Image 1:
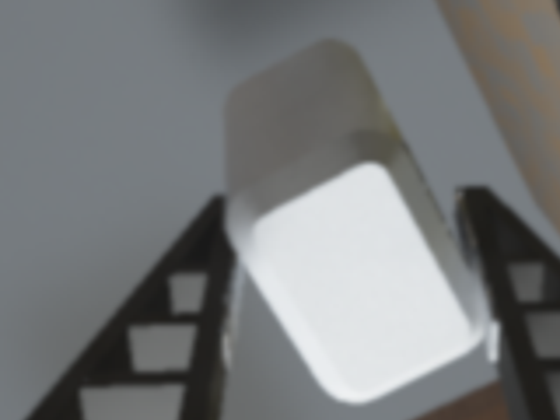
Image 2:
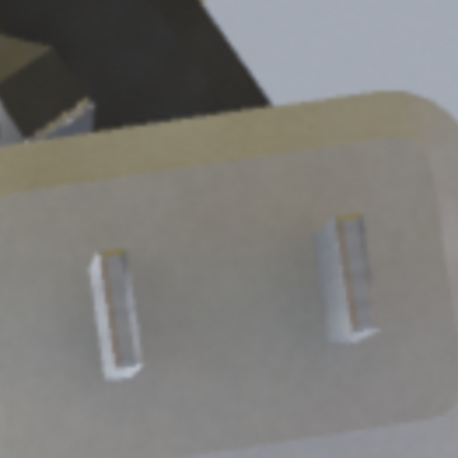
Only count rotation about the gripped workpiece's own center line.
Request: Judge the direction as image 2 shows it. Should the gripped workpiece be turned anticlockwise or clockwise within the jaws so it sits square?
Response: anticlockwise
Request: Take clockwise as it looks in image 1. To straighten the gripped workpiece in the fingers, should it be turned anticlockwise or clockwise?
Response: clockwise
